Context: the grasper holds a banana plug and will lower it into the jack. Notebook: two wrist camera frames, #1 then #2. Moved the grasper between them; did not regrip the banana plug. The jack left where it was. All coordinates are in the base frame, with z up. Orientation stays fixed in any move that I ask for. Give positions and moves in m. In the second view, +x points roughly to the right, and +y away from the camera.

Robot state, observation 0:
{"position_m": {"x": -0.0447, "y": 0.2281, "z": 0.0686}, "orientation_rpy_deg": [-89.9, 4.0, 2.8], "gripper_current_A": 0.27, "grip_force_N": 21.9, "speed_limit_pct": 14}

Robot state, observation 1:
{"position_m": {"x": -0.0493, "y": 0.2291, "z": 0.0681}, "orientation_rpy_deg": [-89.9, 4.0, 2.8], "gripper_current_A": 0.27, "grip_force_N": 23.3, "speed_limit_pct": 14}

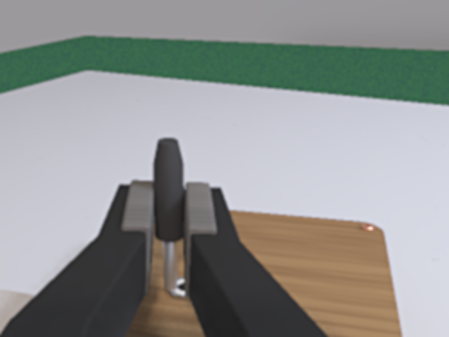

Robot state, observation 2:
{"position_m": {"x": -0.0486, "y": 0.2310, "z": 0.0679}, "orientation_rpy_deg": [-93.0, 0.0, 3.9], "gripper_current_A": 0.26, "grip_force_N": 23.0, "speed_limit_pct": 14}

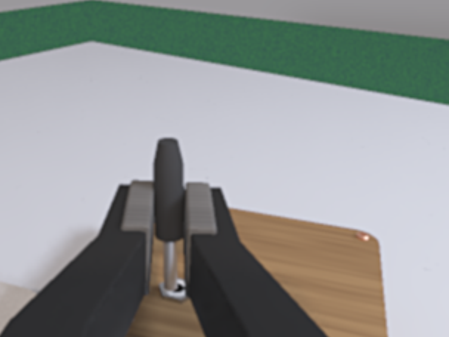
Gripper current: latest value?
0.26 A

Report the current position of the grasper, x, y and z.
{"x": -0.0486, "y": 0.2310, "z": 0.0679}

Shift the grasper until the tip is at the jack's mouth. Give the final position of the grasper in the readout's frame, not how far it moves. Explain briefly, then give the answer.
Now at {"x": -0.0486, "y": 0.2310, "z": 0.0679}
Move by {"x": 0.0017, "y": 0.0031, "z": -0.0019}
x: -0.0486 + 0.0017 = -0.0469
y: 0.2310 + 0.0031 = 0.2341
z: 0.0679 - 0.0019 = 0.0660
Final answer: {"x": -0.0469, "y": 0.2341, "z": 0.0660}
